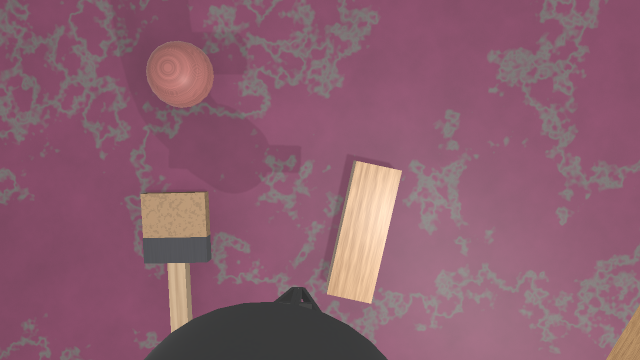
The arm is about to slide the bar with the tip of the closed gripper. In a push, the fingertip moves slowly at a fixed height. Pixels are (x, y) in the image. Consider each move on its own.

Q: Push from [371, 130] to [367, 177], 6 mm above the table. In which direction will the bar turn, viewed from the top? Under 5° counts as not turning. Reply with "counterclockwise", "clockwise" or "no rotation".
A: no rotation

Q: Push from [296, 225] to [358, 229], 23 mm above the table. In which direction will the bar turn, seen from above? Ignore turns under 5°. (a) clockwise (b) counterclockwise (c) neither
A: c

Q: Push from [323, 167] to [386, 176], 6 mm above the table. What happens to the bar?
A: It slides, and turns clockwise by about 30° (seen from above).

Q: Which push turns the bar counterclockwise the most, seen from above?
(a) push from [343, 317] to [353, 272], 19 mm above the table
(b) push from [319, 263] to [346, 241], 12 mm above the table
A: (b)

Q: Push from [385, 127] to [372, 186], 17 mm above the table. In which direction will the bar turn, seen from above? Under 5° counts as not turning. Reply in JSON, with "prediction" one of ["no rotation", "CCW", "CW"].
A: {"prediction": "no rotation"}

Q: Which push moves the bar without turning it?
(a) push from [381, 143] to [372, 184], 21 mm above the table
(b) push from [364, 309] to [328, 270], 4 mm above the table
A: (a)
